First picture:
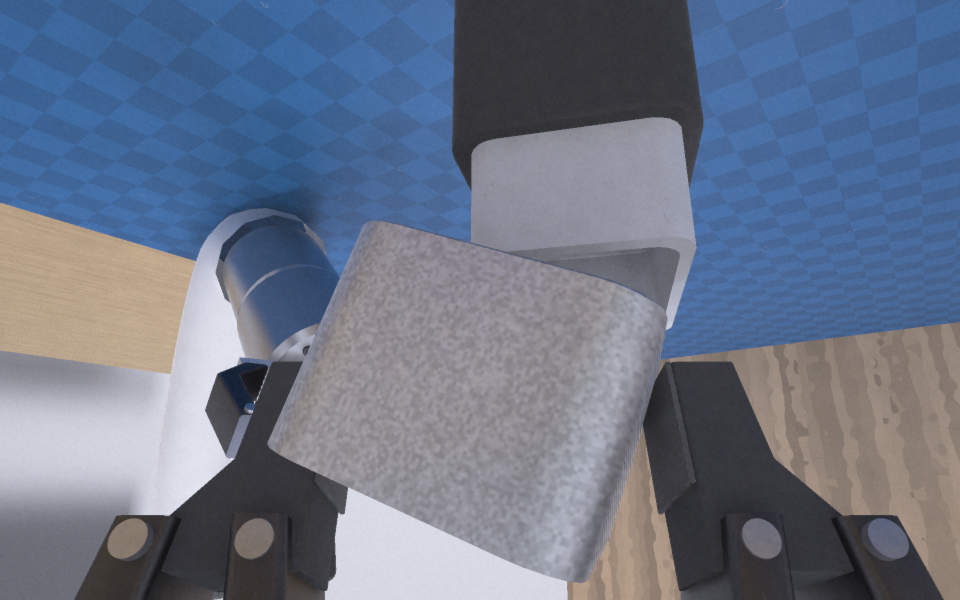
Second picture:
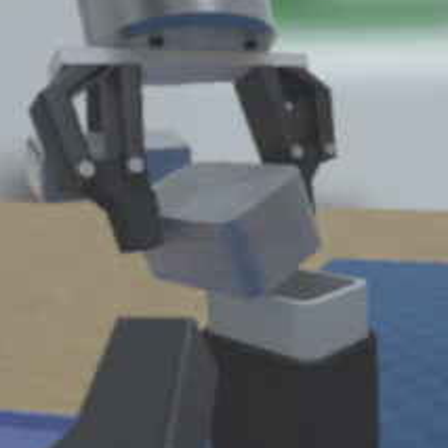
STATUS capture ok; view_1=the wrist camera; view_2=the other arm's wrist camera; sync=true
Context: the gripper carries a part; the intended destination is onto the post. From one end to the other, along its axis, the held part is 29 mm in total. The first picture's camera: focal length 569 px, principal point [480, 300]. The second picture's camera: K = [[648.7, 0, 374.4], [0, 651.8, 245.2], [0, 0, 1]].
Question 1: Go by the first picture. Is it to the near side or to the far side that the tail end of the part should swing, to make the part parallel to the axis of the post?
near side

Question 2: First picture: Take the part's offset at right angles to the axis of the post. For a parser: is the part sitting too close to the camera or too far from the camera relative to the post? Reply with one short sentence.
It is too close to the camera.

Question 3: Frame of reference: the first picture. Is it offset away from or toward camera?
Toward

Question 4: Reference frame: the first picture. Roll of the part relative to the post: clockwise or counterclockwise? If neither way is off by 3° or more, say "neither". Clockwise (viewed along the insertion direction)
neither

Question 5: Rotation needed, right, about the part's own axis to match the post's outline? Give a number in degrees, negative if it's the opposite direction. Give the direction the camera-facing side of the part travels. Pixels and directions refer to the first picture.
+1

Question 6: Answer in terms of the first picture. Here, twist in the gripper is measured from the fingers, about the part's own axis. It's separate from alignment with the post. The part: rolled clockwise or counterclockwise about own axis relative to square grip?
counterclockwise

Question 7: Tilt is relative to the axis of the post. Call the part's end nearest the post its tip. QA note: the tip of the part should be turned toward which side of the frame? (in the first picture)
Left

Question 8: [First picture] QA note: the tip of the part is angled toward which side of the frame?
Right
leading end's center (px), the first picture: [535, 320]
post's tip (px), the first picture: [587, 301]
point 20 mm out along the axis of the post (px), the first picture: [594, 408]
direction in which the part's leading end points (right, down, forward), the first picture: [0.35, -0.91, 0.20]
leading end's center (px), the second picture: [236, 258]
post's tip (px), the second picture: [284, 280]
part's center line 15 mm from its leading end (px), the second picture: [221, 223]
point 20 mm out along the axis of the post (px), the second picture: [281, 227]
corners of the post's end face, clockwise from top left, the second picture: [199, 280], [266, 261], [372, 281], [308, 306]
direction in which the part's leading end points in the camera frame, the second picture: [0.24, 0.84, 0.49]
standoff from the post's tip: 7.9 mm
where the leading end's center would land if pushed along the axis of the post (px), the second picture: [237, 278]
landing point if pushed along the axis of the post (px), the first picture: [534, 274]

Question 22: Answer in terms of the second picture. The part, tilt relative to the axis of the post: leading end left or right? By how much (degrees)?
16° right

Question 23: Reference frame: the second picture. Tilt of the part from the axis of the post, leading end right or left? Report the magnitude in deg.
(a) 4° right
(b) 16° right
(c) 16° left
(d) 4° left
b

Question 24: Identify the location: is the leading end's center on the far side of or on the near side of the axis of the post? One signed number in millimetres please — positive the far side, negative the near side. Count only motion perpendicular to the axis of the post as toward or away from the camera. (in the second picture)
+7.5
